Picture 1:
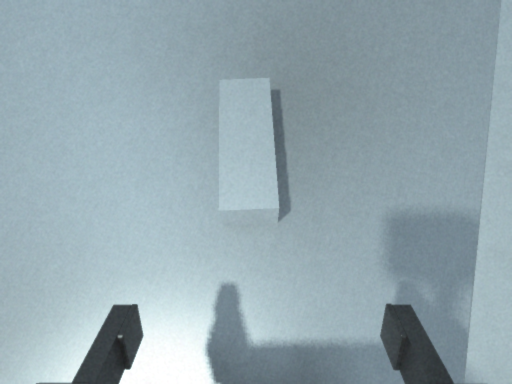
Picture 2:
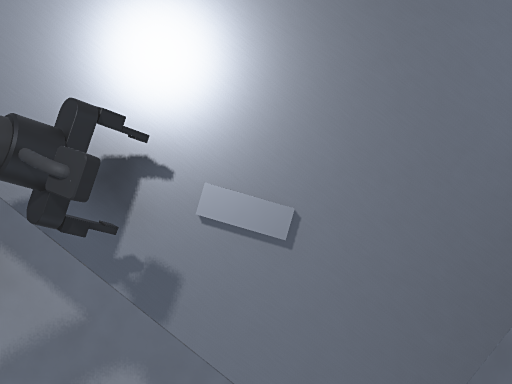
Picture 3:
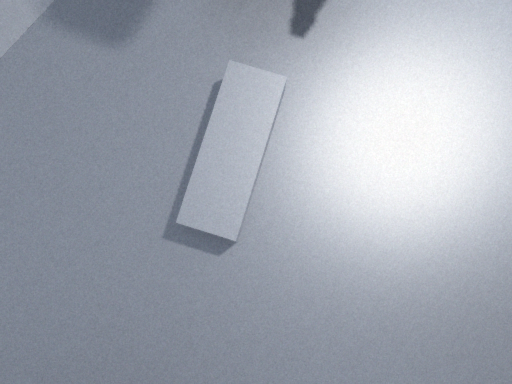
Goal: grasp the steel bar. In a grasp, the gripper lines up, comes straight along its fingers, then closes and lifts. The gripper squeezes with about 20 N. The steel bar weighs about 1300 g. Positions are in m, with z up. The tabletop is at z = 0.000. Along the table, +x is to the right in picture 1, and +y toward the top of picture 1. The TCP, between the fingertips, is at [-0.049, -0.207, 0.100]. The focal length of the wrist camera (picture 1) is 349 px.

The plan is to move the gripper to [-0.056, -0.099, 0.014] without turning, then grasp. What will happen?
It swings in the fingers, since they grip too far from its center of mass.

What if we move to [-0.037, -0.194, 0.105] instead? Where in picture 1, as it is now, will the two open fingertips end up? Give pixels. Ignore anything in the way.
[168, 286] and [409, 285]

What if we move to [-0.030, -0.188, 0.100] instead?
[187, 275] and [416, 274]

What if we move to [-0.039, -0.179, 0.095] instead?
[173, 259] and [390, 258]

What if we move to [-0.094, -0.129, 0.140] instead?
[33, 119] and [277, 117]

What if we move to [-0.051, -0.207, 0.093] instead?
[142, 321] and [374, 321]

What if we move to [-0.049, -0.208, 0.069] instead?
[159, 326] and [363, 326]

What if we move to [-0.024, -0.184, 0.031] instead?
[218, 291] and [382, 291]

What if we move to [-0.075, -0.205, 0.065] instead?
[113, 321] and [312, 321]
